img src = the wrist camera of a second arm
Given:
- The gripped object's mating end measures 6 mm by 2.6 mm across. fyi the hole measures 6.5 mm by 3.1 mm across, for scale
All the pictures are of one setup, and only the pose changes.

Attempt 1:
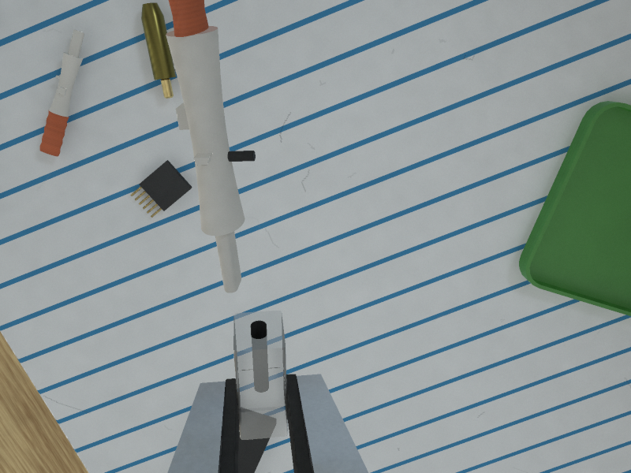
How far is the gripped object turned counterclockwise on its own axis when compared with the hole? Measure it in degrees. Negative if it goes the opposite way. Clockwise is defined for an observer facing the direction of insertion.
-13

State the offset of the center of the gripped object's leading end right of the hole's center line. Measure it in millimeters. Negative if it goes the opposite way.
-5

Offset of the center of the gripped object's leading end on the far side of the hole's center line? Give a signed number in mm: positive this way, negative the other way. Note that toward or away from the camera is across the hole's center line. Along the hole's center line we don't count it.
0

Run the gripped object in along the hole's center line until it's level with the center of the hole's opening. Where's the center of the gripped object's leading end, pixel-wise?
[236, 332]

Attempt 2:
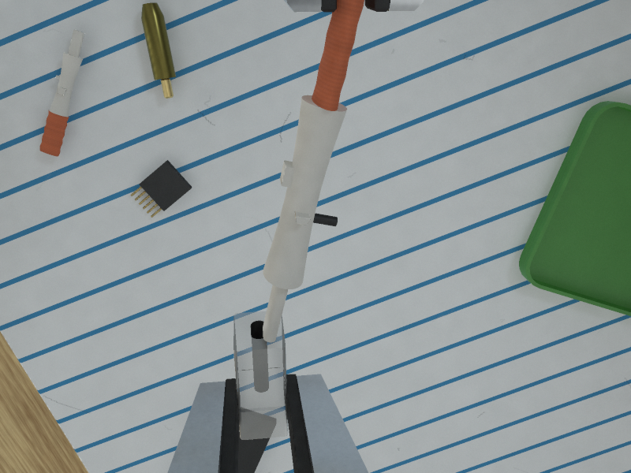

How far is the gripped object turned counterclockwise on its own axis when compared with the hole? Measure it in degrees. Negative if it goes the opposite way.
0

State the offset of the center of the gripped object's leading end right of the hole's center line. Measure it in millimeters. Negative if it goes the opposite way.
2

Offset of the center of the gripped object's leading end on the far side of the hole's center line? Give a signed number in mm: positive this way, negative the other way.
-2

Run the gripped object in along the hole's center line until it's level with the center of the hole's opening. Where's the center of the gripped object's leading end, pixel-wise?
[269, 335]

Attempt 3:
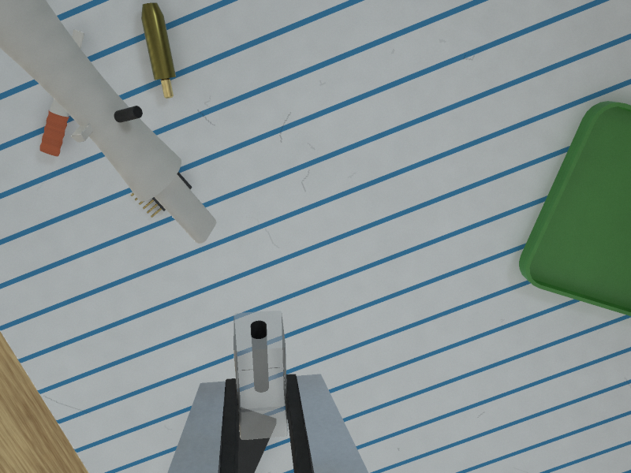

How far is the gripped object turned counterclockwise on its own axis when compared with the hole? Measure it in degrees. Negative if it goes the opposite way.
-35

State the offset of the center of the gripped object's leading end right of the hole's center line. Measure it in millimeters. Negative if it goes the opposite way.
-9

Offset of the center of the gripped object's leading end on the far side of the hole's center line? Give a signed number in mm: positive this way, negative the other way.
-2

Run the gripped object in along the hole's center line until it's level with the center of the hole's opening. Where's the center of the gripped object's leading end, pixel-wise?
[216, 340]
